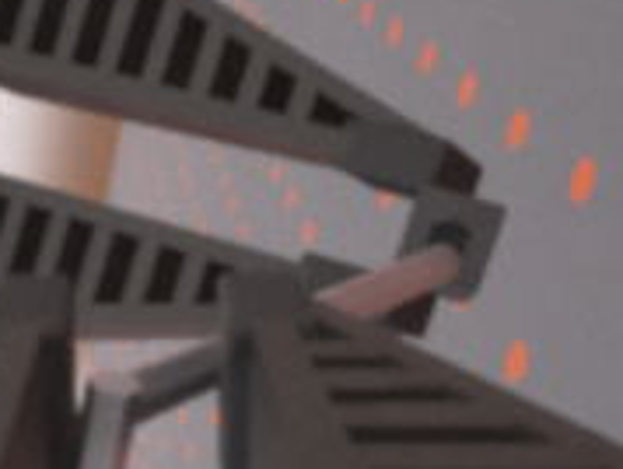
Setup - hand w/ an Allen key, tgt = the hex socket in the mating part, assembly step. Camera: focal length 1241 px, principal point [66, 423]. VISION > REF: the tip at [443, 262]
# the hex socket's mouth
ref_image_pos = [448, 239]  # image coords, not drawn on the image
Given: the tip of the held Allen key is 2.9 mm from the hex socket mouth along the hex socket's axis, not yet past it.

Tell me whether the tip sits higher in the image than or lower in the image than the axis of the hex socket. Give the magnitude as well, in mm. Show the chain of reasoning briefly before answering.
Tip at [443, 262], hex socket at [448, 239]
Gap along the axis ≈ 2.9 mm
Pushed straight in, it lands at [443, 263]
Its miss has a component of 23.8 px down in the image
Scale that way ≈ 8.0 px/mm
Offset = 23.8 / 8.0 = 3.0 mm
=> lower, 3.0 mm
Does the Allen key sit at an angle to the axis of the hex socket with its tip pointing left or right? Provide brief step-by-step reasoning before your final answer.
Tip at [443, 262]
50 mm back along its center line: [231, 354]
If it were straight, that would be at [453, 228]
The difference has a component of 223.3 px left
At about 11.37 px/mm, that's 223.3 / 11.37 = 19.6 mm
Its tail end leans asin(19.6 / 50) = 23° that way, so its tip points right
=> right
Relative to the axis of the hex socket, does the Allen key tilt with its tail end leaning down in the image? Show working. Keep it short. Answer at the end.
Tip at [443, 262]
50 mm back along its center line: [231, 354]
If it were straight, that would be at [453, 228]
The difference has a component of 121.9 px down in the image
At about 11.19 px/mm, that's 121.9 / 11.19 = 10.9 mm
Its tail end leans asin(10.9 / 50) = 13° that way, so its tip points up in the image
=> yes
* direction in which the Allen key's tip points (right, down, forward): [0.62, -0.27, 0.73]
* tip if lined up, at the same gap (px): [448, 237]
